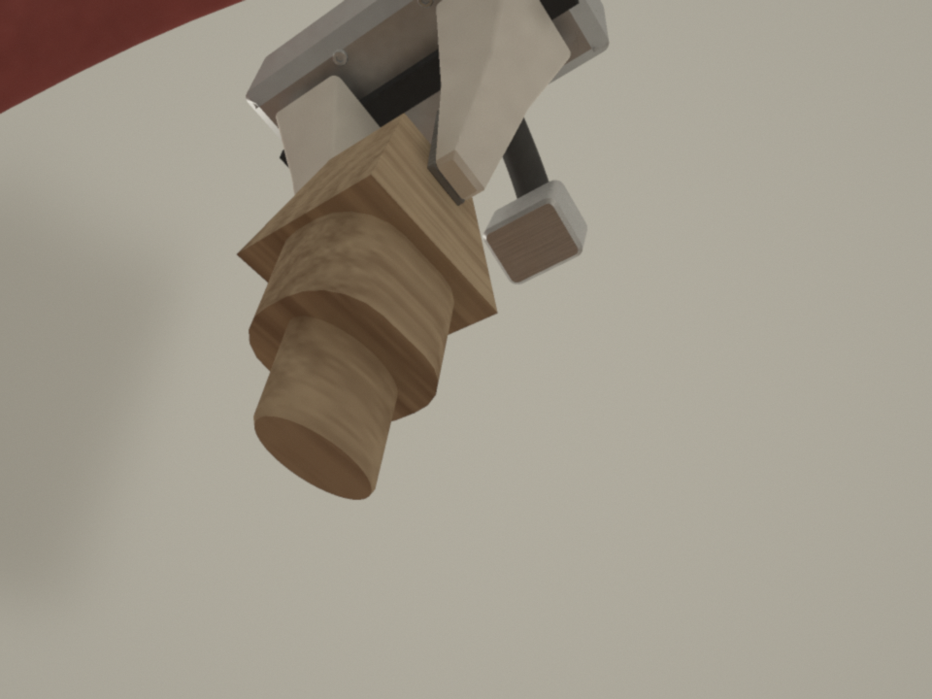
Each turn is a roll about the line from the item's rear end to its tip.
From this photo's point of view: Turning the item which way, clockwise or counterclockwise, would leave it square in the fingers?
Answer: Clockwise
